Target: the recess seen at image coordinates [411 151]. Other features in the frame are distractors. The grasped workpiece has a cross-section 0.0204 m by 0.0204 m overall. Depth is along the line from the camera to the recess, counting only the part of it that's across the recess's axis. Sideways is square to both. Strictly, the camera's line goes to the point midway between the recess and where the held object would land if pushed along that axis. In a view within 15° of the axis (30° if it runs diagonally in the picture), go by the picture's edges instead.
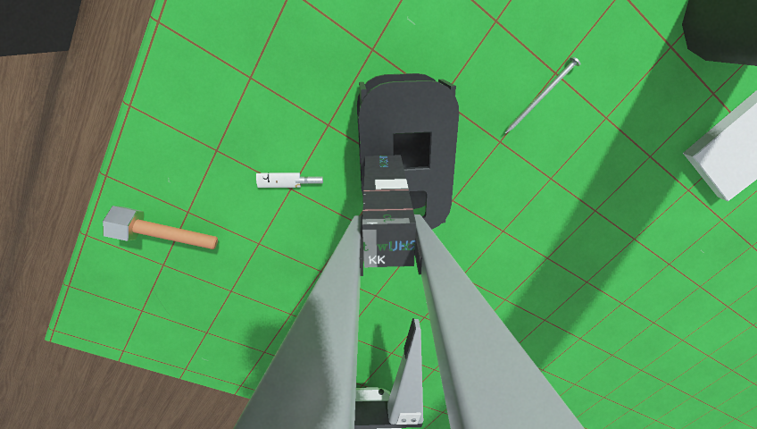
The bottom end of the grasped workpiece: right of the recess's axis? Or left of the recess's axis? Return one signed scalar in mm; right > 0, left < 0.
-19.8
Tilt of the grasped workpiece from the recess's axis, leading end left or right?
right
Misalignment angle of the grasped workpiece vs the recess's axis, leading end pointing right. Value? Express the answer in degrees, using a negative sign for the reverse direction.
3.7
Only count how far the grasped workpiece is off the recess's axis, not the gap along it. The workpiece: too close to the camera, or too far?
Too far
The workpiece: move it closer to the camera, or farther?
Closer
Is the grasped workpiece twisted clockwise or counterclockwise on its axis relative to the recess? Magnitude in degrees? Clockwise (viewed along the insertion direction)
clockwise, 0.5°
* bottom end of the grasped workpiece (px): [383, 172]
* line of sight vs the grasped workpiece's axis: 21.9°
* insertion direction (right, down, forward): [-0.09, -0.47, 0.88]
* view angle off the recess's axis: 21.0°
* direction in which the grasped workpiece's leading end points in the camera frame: [-0.02, -0.48, 0.88]
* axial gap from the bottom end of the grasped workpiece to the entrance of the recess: 1.4 mm
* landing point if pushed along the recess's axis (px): [383, 171]
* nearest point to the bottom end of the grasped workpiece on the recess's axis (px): [412, 152]
